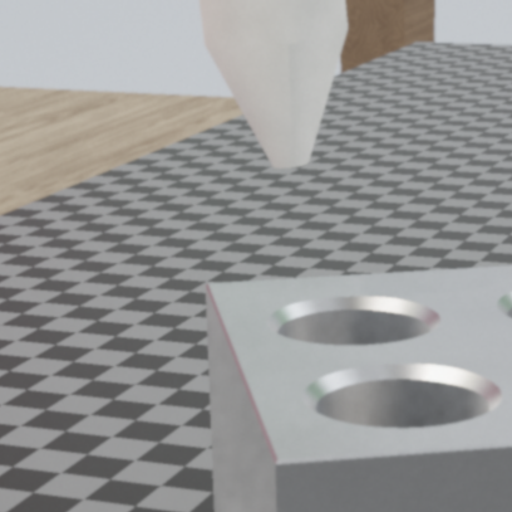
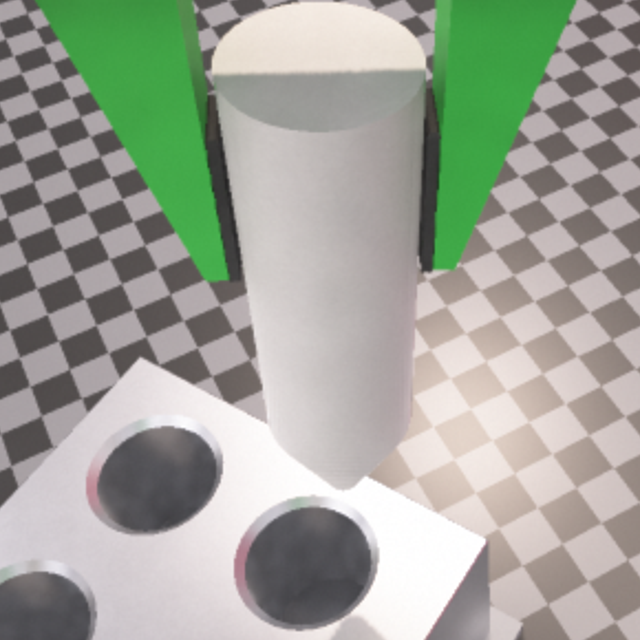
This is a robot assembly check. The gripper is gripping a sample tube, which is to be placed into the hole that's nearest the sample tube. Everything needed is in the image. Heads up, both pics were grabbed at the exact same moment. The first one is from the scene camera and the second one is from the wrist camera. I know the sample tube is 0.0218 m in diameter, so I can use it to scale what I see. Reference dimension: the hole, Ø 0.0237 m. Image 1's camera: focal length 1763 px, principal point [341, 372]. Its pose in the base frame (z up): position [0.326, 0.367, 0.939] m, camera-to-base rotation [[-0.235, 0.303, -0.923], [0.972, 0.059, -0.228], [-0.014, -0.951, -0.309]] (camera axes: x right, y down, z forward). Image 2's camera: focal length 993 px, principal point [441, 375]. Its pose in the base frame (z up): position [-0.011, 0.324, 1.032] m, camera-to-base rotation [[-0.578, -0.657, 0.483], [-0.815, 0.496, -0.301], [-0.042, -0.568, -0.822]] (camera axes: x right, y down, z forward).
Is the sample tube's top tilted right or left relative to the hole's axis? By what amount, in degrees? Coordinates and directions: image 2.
Right, 6°
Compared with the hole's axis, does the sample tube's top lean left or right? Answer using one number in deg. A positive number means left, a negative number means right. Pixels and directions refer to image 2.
-6
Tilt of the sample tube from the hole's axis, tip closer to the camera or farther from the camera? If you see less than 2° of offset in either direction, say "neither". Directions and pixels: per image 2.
neither
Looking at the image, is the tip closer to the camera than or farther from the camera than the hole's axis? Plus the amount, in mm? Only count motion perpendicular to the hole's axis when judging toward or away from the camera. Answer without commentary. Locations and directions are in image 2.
Farther, 1 mm
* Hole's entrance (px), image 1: [353, 319]
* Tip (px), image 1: [290, 164]
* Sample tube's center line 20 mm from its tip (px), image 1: [275, 33]
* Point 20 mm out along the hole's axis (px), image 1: [352, 193]
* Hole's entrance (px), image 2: [306, 559]
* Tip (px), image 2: [343, 477]
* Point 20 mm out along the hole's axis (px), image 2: [288, 510]
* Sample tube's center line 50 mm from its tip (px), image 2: [331, 273]
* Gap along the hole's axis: 24 mm
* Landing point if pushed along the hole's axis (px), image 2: [359, 538]
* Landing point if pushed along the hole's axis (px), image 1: [294, 312]
